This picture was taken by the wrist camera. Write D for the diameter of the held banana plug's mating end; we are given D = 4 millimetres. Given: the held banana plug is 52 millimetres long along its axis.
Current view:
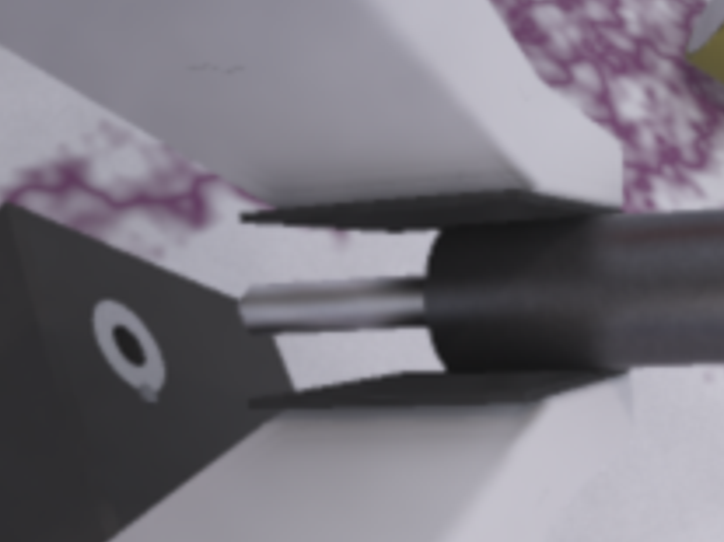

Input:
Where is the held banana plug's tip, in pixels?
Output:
[248, 310]
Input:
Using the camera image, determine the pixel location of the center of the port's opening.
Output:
[128, 346]
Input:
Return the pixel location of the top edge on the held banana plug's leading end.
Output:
[245, 294]
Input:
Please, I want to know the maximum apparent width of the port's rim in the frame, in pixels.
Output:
50
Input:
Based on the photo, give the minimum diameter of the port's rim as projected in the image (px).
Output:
23
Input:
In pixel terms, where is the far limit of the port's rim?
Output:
[138, 339]
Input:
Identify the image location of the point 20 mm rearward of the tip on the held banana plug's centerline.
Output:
[478, 298]
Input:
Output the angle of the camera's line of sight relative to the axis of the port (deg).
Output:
62
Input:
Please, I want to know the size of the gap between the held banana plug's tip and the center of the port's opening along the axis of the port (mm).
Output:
15
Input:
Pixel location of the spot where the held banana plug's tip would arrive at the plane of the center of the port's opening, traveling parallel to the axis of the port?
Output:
[120, 404]
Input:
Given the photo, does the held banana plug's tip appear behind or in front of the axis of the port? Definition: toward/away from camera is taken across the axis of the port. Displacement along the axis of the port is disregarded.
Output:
in front
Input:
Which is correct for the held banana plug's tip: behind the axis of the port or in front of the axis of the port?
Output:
in front
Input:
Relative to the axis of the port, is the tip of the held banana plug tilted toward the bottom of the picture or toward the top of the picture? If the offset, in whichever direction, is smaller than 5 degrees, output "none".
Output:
up
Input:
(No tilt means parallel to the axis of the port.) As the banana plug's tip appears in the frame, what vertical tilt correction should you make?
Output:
Tip tilted down
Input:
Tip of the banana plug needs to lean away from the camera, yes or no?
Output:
No
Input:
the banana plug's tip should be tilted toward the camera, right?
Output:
yes
